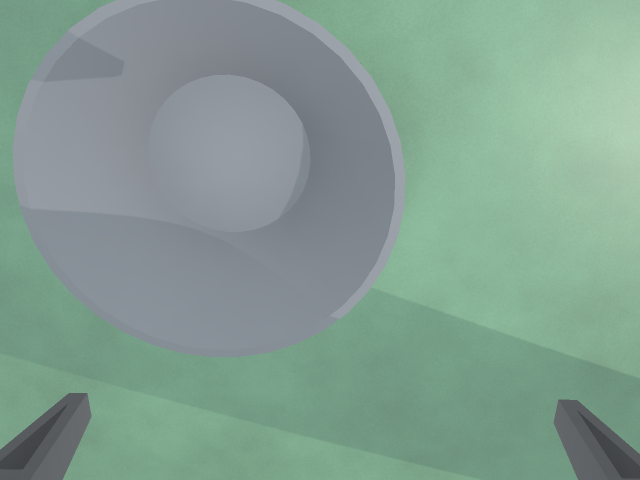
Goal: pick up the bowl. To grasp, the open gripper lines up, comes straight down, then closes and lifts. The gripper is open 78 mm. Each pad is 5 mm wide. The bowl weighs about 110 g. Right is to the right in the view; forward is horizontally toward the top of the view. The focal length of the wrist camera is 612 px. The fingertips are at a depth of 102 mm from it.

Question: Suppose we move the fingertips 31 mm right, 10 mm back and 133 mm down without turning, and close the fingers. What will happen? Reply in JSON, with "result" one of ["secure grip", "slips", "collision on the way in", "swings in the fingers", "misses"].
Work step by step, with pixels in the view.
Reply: Open fingertips: (302, 193) and (511, 195)
Their height above the table: 30 mm
Way in: clear.
The fingers overlap it by 18 mm from their tips.
Width at the pads: 15 mm
Once gripped, the pads press on it about 20° from head-on.
Weight: about 110 g
Center of mass: (222, 170), 59 mm horizontally from the middle of where it's gripped
That's more twist than the pads can resist.
Answer: {"result": "swings in the fingers"}
